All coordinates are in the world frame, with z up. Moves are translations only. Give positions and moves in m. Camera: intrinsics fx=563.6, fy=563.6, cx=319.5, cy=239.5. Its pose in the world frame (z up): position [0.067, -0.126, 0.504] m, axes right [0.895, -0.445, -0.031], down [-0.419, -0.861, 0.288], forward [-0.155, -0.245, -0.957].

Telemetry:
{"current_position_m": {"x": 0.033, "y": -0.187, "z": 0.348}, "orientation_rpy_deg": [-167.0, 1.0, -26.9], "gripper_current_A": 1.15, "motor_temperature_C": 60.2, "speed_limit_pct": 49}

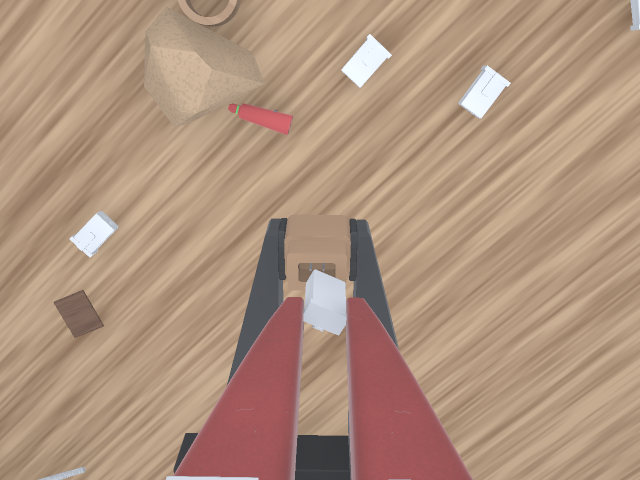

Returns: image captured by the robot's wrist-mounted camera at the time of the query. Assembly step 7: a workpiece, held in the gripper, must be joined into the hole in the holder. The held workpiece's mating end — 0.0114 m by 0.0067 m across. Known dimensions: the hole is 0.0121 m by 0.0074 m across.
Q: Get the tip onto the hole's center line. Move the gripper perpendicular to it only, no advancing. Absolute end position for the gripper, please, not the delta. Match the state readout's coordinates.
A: {"x": 0.032, "y": -0.183, "z": 0.349}
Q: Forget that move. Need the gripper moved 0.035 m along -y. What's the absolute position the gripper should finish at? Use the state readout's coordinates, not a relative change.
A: {"x": 0.033, "y": -0.222, "z": 0.348}
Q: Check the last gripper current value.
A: 1.15 A
